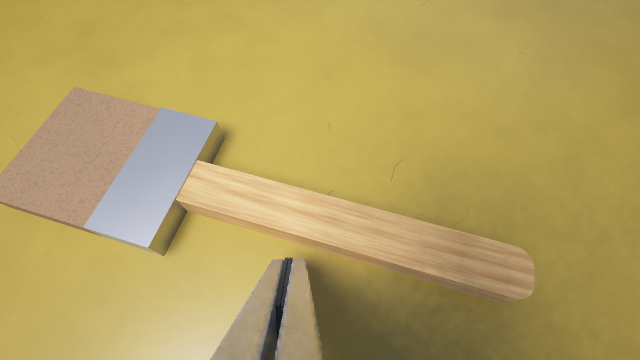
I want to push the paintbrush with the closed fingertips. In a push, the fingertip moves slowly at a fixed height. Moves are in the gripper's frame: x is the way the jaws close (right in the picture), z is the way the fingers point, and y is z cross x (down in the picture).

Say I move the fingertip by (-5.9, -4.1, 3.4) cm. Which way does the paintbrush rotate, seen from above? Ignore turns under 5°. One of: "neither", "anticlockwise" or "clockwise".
neither

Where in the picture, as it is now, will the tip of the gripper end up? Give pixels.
(150, 146)
